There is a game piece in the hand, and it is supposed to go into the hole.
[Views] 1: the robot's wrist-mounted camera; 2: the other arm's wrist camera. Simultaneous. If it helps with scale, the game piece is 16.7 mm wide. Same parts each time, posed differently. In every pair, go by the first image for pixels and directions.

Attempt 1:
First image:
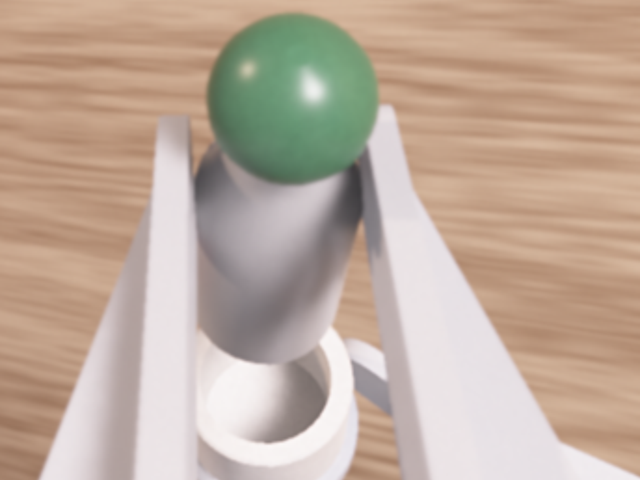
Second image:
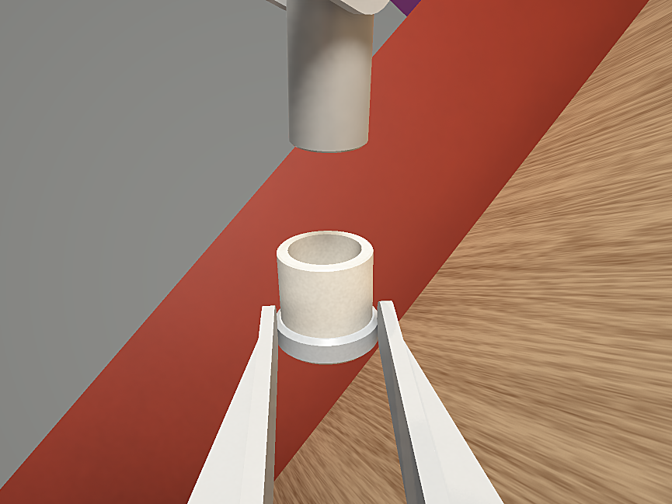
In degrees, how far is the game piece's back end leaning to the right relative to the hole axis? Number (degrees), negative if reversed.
3
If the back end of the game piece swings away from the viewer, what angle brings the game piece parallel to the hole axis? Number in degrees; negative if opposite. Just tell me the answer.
0
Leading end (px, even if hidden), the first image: (263, 295)
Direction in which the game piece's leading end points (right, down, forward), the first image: [-0.02, 0.50, 0.87]

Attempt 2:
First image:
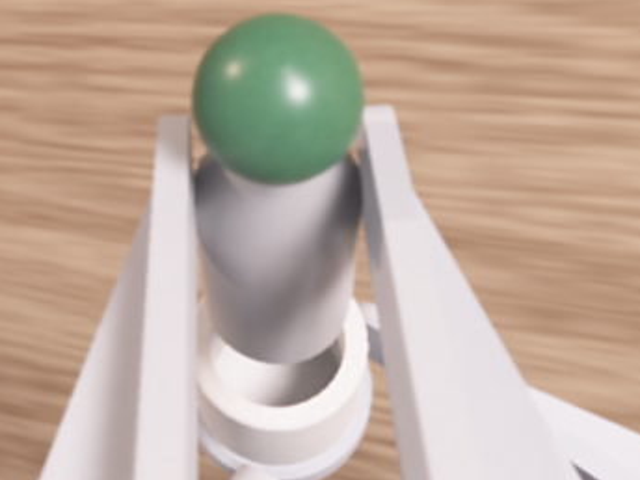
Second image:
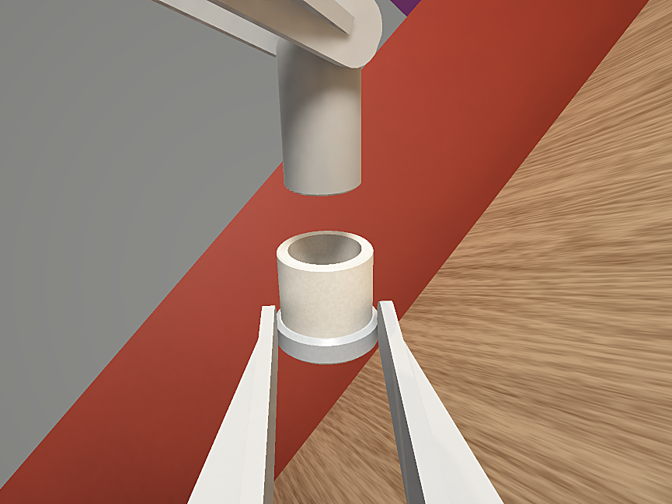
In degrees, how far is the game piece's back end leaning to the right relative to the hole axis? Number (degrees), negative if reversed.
0
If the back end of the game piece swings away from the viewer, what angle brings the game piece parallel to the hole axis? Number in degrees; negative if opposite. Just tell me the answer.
0
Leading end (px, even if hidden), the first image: (277, 295)
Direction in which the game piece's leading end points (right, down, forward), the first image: [0.04, 0.50, 0.87]

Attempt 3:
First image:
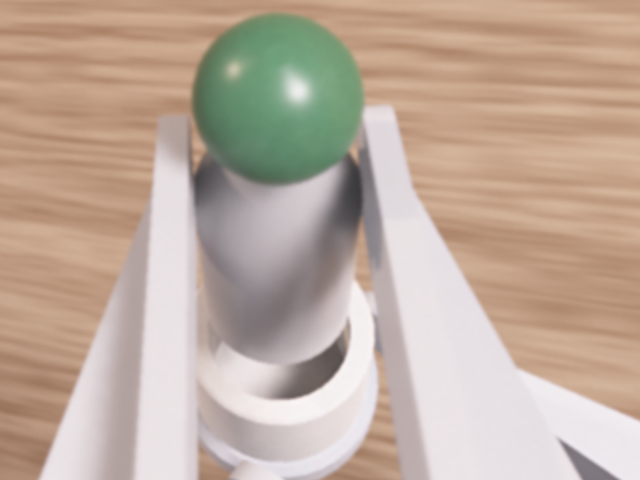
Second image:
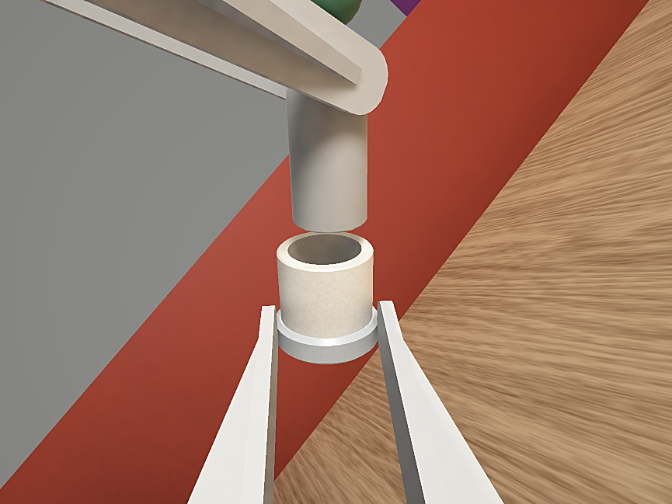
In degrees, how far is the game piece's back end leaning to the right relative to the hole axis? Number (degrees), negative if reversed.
0
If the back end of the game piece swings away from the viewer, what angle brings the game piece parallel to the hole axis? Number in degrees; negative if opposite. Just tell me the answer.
0
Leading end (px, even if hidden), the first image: (277, 295)
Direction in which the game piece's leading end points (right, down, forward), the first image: [0.04, 0.50, 0.87]

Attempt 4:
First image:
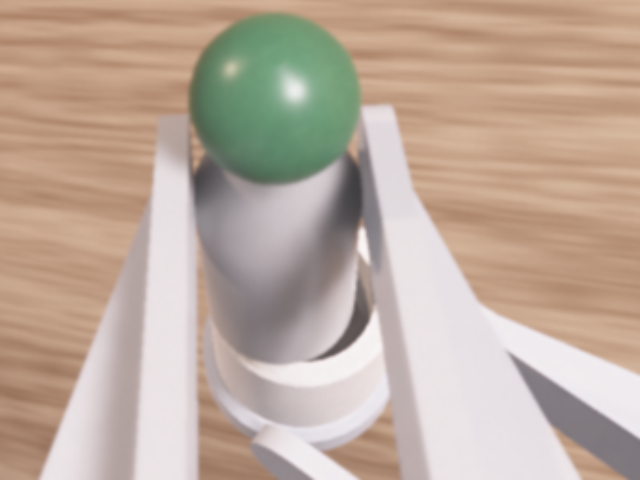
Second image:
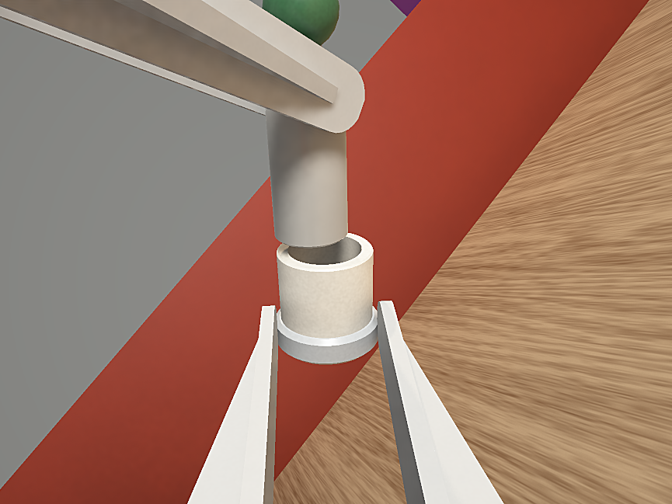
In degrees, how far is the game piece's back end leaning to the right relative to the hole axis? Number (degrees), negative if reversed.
-1
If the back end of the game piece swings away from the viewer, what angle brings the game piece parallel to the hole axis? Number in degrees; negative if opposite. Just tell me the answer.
0
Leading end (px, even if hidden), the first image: (280, 295)
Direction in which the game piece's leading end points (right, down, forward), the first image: [0.05, 0.50, 0.86]

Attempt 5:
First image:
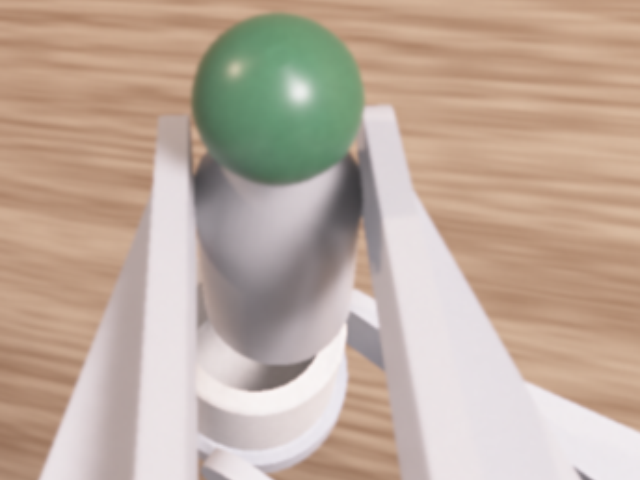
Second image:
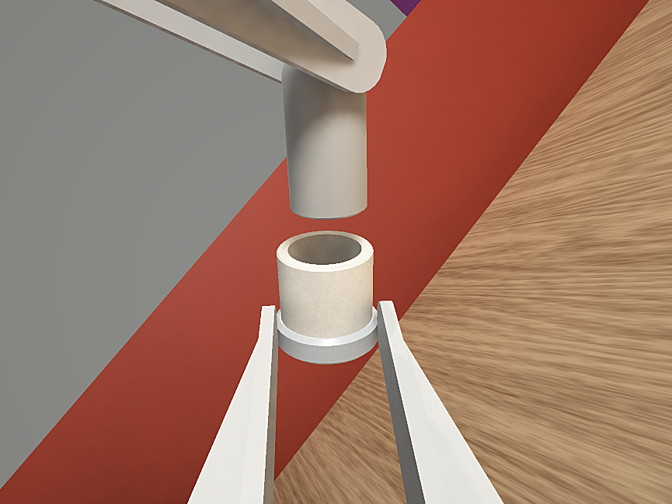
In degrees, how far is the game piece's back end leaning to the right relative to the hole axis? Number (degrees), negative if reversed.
-2
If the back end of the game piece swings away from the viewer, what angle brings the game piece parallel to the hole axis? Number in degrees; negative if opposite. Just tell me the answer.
-1
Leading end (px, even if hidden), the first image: (277, 295)
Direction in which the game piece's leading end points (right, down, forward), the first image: [0.04, 0.50, 0.87]
